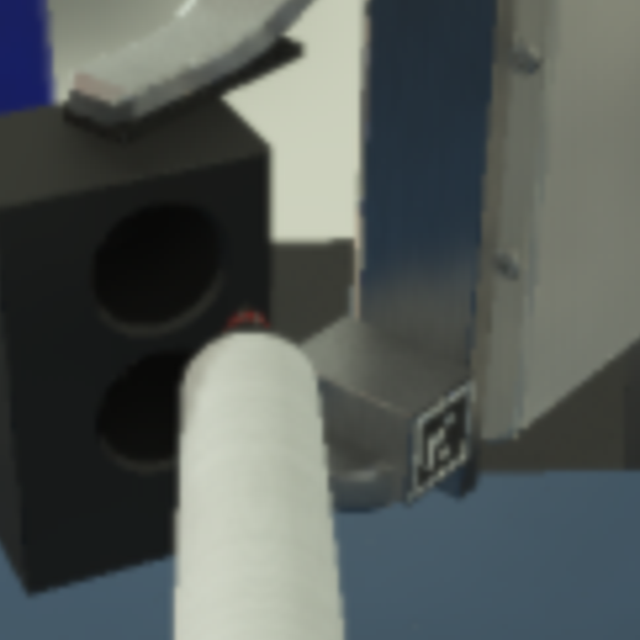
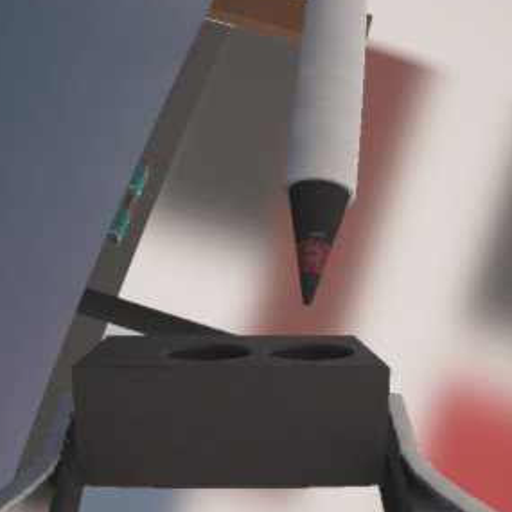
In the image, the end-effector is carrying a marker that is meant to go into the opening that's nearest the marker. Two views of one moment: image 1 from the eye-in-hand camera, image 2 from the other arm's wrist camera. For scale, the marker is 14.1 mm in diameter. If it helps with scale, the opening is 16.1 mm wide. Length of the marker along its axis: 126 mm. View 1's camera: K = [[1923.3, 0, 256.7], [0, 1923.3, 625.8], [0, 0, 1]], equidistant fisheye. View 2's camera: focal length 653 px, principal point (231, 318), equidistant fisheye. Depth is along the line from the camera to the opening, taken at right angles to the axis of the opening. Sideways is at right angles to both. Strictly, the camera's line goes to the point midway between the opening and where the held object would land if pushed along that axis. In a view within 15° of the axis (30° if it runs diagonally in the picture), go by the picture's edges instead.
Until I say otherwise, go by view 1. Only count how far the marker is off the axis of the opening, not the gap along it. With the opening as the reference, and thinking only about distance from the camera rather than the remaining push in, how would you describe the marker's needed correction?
Closer to the camera
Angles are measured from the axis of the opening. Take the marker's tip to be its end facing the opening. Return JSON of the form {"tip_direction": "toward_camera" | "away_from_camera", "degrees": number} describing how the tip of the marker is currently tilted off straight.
{"tip_direction": "away_from_camera", "degrees": 20}
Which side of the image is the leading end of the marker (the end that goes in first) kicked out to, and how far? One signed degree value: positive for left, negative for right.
-14°
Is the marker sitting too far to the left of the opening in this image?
No
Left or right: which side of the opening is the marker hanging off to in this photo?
right
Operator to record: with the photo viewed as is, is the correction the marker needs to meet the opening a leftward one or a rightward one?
Leftward
